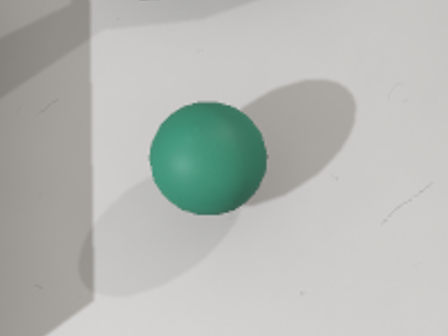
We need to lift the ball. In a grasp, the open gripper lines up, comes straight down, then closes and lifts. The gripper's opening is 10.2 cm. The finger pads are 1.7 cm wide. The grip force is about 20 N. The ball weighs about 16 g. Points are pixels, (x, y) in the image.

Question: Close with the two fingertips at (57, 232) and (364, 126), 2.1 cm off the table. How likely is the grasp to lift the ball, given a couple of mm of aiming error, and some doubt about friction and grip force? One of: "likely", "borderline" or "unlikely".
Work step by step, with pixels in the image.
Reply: Way in: clear.
The fingers overlap it by 1.6 cm from their tips.
Width at the pads: 3.6 cm
Once gripped, the pads press on it about 10° from head-on.
Weight: about 16 g
Center of mass: (209, 158), 0.9 cm horizontally from the middle of where it's gripped
The pads can hold that.
Answer: likely
